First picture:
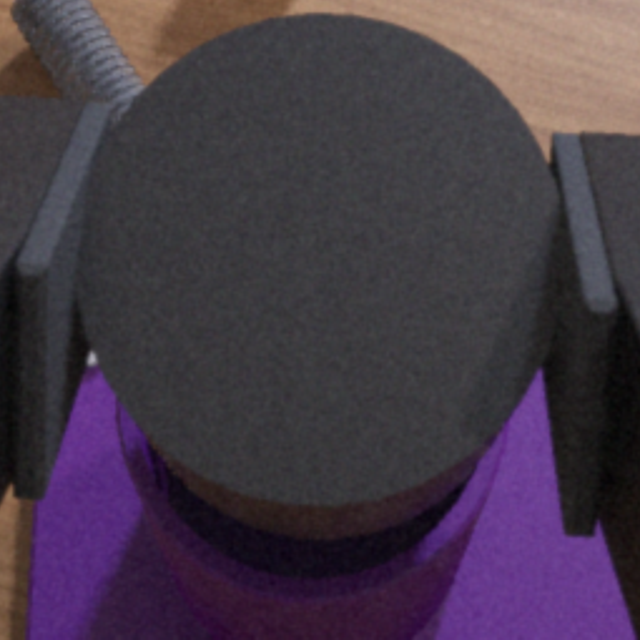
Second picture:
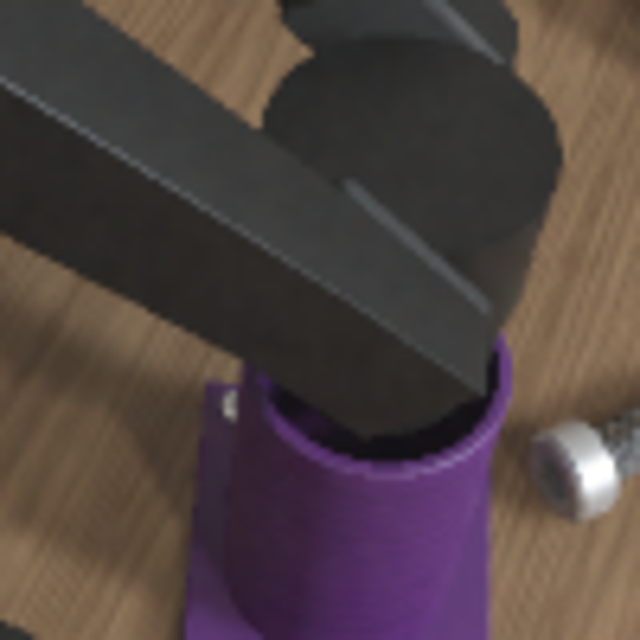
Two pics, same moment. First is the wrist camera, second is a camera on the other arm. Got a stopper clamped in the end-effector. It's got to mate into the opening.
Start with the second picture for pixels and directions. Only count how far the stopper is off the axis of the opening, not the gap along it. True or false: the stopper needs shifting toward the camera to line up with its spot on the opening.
False
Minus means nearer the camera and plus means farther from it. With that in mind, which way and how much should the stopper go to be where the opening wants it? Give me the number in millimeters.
+1.1 mm
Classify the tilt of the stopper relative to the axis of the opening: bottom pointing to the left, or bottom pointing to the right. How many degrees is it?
1.6 degrees right
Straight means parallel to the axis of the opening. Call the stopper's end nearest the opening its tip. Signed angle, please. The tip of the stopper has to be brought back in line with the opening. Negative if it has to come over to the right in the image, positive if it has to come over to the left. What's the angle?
1.6°
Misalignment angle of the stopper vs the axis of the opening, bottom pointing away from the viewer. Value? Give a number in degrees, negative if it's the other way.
-0.5
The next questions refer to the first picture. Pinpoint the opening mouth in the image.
(313, 382)
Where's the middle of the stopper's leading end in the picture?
(325, 378)
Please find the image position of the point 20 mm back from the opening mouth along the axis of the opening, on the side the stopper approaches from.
(313, 316)
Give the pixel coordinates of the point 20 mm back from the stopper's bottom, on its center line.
(323, 318)
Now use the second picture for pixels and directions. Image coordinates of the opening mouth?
(378, 358)
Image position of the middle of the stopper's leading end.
(378, 357)
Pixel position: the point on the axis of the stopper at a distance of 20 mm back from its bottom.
(394, 256)
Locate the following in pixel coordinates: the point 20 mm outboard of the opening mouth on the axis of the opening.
(398, 260)
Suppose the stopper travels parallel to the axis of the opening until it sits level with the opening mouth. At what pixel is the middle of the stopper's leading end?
(377, 365)
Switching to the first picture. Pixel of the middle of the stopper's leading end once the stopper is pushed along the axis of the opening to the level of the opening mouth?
(325, 384)
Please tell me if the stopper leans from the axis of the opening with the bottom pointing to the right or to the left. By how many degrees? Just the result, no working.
0.7 degrees right
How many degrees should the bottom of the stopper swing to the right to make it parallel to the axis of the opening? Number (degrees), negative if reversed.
-0.7
